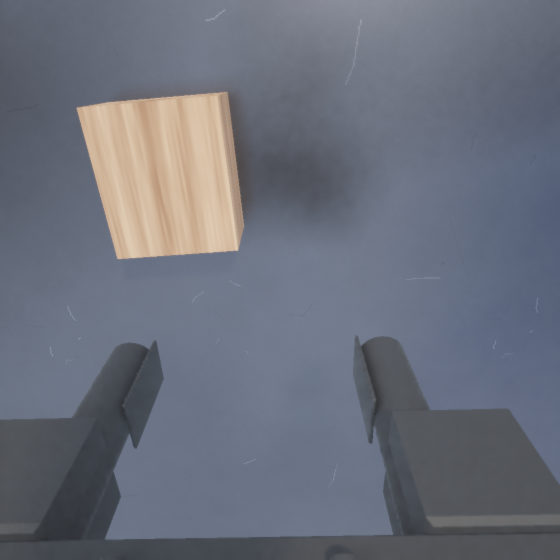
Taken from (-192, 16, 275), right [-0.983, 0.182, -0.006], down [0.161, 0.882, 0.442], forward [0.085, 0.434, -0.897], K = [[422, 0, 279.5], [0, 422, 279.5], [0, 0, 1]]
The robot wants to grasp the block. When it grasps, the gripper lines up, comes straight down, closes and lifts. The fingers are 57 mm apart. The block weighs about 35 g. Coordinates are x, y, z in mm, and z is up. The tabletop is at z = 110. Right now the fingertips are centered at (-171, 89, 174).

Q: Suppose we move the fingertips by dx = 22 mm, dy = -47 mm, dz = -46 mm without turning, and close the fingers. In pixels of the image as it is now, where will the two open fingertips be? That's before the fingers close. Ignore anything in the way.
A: (92, 180) and (255, 174)

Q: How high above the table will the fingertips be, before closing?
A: 18 mm

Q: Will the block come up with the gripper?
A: Yes.
